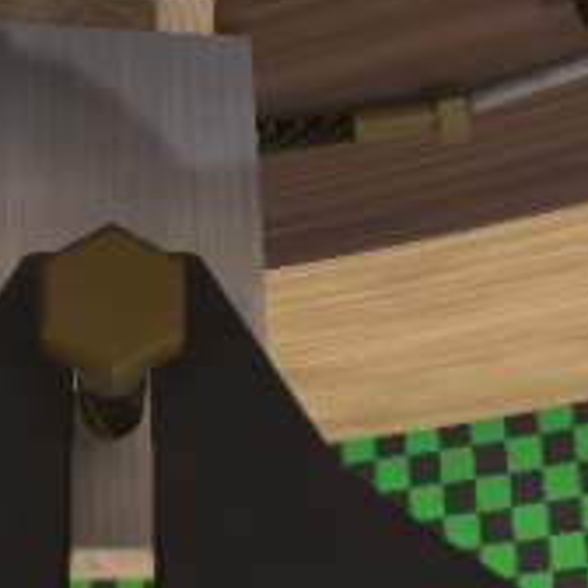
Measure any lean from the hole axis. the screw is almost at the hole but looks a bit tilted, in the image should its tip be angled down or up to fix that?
its tip should be angled up.

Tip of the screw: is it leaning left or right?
Right.

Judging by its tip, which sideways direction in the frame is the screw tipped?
Right

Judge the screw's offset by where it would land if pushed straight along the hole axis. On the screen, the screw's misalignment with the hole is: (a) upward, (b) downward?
(b) downward

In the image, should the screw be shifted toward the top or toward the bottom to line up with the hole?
Toward the top

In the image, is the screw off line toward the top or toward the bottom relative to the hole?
Toward the bottom
